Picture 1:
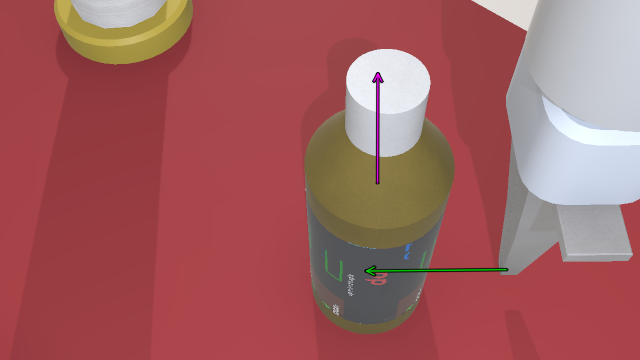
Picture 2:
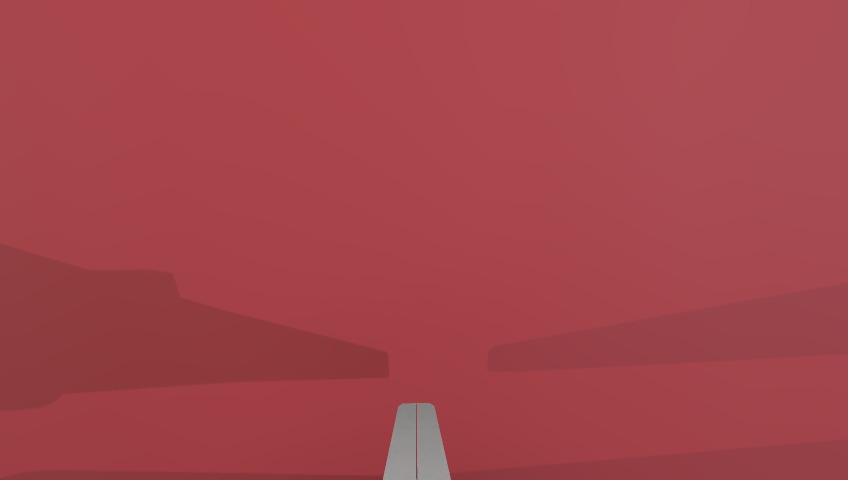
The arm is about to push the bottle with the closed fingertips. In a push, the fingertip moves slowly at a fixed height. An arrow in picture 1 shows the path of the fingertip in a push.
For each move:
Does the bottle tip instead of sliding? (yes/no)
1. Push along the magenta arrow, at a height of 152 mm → yes
